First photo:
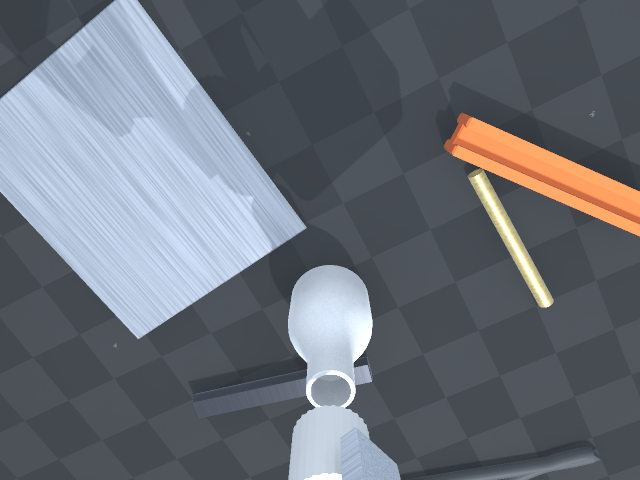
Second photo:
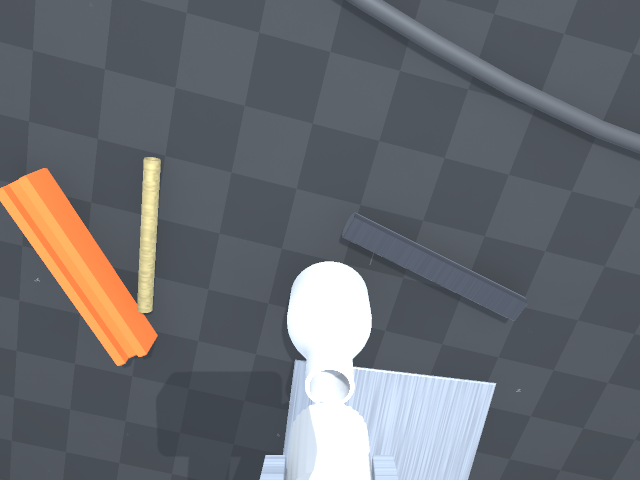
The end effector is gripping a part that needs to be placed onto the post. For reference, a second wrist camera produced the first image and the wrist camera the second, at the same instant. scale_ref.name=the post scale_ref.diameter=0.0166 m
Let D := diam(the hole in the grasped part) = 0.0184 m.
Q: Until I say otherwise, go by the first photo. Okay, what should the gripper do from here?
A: It's lined up and straight, so push it straight on.
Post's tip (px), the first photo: [330, 391]
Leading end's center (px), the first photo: [330, 436]
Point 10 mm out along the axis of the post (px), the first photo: [330, 411]
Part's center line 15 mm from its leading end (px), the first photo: [331, 477]
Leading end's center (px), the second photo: [329, 433]
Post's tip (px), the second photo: [329, 387]
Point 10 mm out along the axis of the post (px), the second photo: [329, 406]
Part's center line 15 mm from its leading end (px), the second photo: [329, 473]
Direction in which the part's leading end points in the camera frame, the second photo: [0.02, -0.34, 0.94]
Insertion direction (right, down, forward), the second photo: [0.02, -0.34, 0.94]
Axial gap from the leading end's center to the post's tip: 21.3 mm
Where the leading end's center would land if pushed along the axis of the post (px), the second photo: [329, 387]
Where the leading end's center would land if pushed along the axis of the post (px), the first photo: [330, 390]
